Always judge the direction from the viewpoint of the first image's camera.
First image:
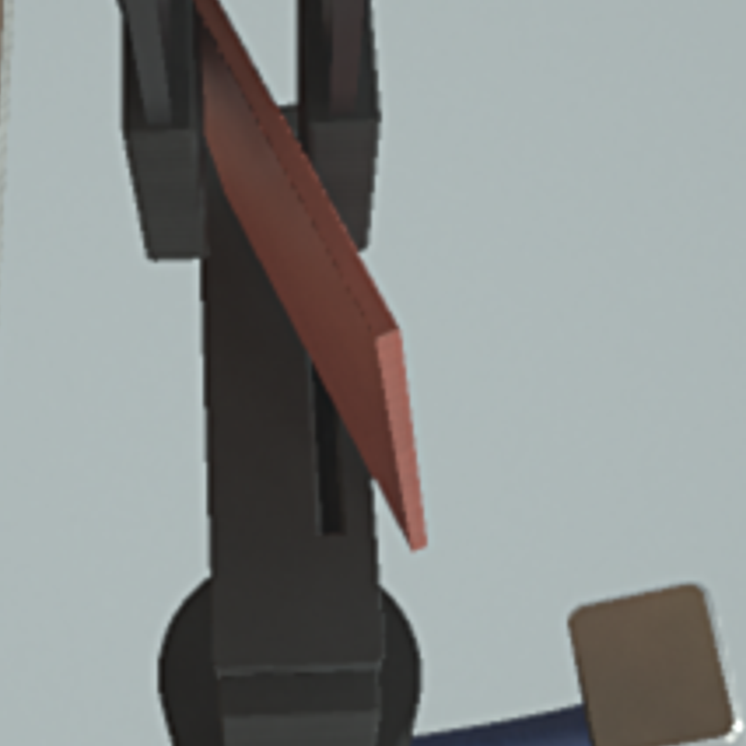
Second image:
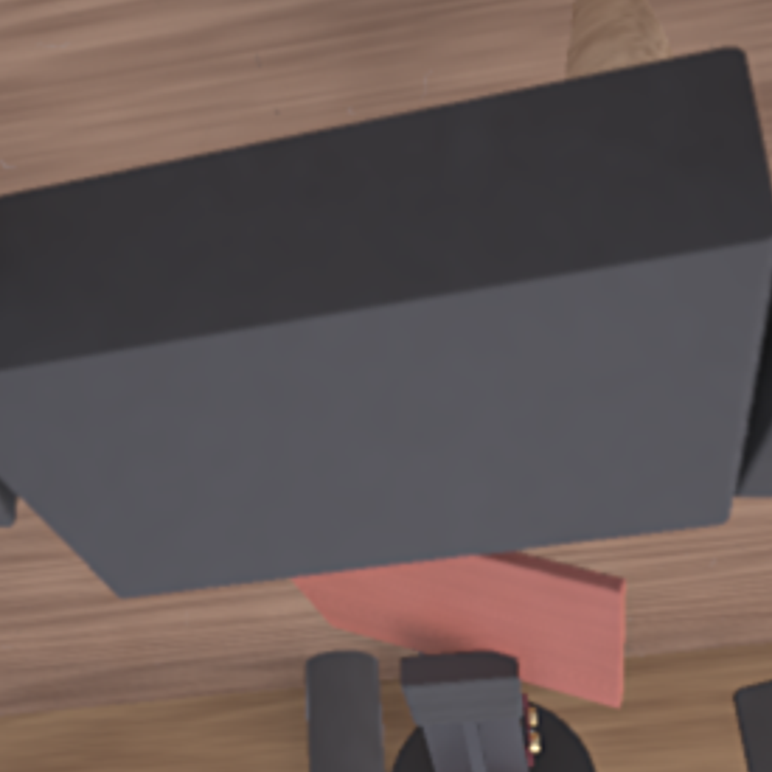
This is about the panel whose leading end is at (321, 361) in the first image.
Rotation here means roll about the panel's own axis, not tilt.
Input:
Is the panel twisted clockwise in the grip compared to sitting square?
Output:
No

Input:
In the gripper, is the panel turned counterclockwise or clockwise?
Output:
Counterclockwise
